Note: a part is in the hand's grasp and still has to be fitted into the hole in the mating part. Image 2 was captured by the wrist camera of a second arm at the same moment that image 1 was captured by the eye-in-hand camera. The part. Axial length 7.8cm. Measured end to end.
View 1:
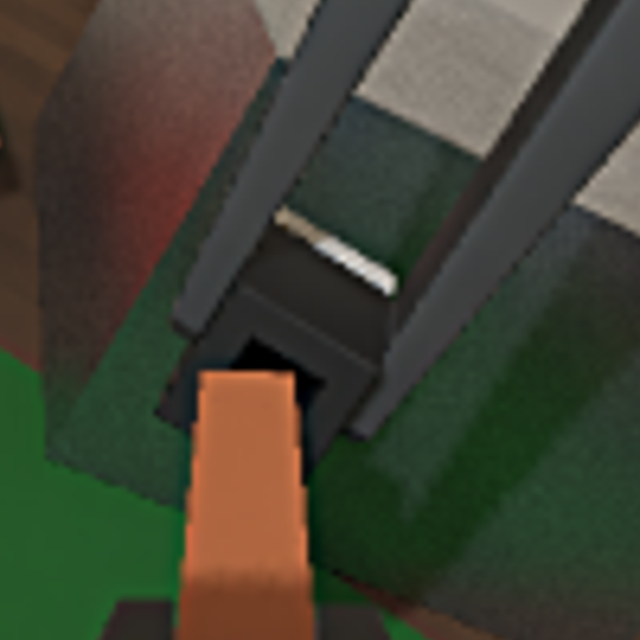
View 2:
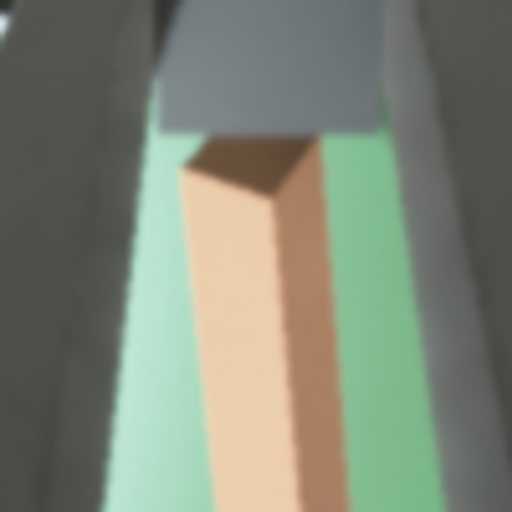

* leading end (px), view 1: (246, 415)
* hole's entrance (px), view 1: (265, 393)
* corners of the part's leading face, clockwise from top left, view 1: (201, 371), (293, 373), (290, 460), (199, 457)
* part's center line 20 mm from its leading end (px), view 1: (245, 496)
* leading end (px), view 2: (251, 150)
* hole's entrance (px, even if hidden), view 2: (267, 61)
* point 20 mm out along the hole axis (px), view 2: (266, 250)
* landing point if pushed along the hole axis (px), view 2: (251, 65)
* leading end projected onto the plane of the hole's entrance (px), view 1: (256, 383)
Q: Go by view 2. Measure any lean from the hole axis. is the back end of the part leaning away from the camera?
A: no
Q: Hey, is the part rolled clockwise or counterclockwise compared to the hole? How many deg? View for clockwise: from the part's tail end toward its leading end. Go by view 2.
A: 30° counterclockwise
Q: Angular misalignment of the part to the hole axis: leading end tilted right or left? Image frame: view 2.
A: left
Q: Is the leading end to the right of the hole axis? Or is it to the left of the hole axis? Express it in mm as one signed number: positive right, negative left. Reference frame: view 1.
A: -1
